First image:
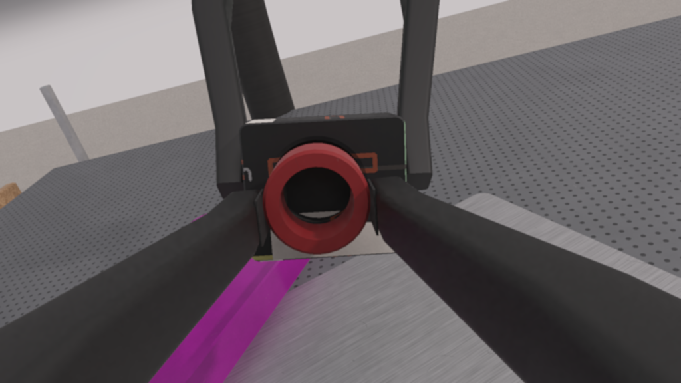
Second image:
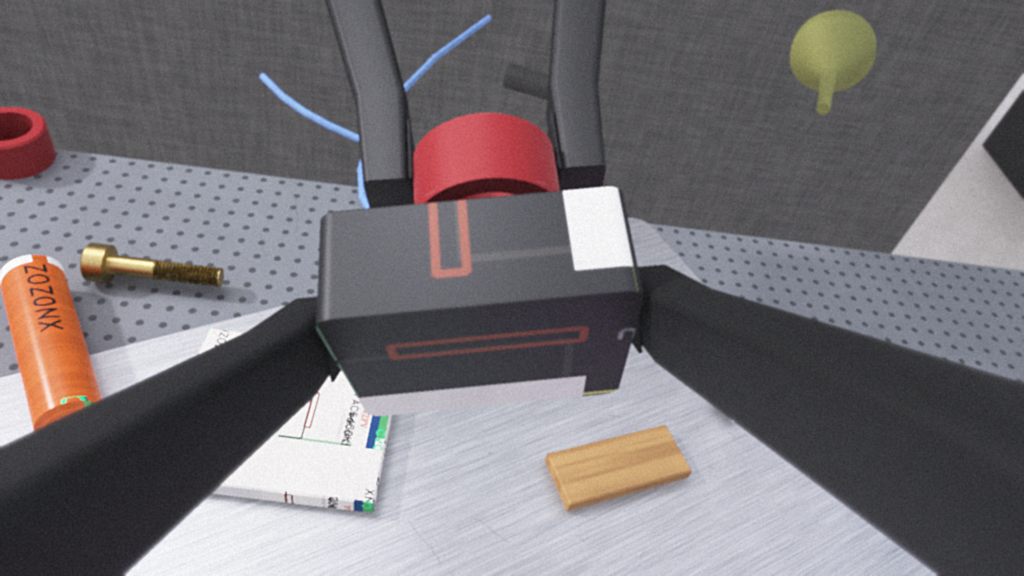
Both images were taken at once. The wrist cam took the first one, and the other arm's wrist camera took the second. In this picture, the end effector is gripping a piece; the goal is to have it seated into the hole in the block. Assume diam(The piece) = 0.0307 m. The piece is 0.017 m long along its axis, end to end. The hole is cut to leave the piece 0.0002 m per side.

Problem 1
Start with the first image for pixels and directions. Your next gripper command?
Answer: It's lined up and straight, so push it straight in.
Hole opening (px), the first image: [317, 186]
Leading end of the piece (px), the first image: [317, 191]
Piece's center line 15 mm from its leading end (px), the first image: [317, 202]
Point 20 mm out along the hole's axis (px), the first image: [317, 199]
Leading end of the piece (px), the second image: [489, 223]
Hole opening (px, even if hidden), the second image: [493, 260]
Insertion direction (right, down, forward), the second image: [0.09, 0.87, -0.48]
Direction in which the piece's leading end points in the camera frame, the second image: [0.09, 0.87, -0.48]
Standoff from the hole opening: 8.9 mm
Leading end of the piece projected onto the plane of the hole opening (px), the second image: [493, 259]
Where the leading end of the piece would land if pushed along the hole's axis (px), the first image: [317, 186]
